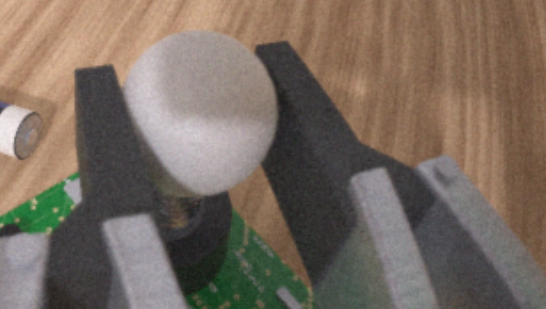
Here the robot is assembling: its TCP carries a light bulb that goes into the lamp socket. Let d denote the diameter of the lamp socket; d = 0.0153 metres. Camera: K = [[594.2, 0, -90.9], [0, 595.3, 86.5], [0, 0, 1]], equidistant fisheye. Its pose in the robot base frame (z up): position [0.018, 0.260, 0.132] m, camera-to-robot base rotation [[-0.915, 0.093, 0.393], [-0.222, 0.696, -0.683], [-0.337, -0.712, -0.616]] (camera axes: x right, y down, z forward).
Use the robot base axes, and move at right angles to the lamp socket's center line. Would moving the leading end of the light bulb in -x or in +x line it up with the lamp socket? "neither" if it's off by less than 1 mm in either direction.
neither
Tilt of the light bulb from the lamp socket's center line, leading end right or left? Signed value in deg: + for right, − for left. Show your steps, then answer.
Leading end at (169, 203)
30 mm back along its center line: (196, 117)
If it were straight, that would be at (166, 109)
The difference has a component of 29.7 px right
At about 5.32 px/mm, that's 29.7 / 5.32 = 5.6 mm
Its top leans asin(5.6 / 30) = 11° that way, so its leading end points left
=> -11
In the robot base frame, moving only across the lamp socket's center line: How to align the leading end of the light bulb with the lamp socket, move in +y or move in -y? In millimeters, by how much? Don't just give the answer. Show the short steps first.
Move right ≈ 0.0 mm, along [-1.00, 0.03, 0.00]
Move away from the camera ≈ -0.6 mm, along [-0.03, -1.00, 0.00]
y: 0.0 × 0.03 + -0.6 × -1.0 = 0.6 mm
=> +y, 0.6 mm
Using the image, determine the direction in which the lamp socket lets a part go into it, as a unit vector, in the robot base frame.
[0.00, 0.00, -1.00]
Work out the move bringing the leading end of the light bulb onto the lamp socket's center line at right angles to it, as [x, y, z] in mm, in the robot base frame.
[0.0, 0.6, 0.0]
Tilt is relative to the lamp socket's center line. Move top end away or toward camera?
away
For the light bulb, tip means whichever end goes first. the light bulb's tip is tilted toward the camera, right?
no
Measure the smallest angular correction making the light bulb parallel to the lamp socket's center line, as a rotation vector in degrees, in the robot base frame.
[4, 11, 0]
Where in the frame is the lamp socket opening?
(169, 211)
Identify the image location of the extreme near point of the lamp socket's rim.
(169, 240)
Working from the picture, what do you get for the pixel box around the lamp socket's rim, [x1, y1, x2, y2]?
[136, 183, 203, 240]
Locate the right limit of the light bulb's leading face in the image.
(198, 204)
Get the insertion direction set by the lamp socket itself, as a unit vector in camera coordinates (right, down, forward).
[0.34, 0.71, 0.62]
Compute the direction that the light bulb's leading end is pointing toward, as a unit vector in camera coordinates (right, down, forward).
[0.18, 0.66, 0.73]
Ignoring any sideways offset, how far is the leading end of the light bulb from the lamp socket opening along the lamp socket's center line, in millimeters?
2.3 mm
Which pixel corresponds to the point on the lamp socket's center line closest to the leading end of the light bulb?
(169, 205)
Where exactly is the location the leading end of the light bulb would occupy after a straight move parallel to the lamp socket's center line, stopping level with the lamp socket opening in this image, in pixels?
(169, 209)
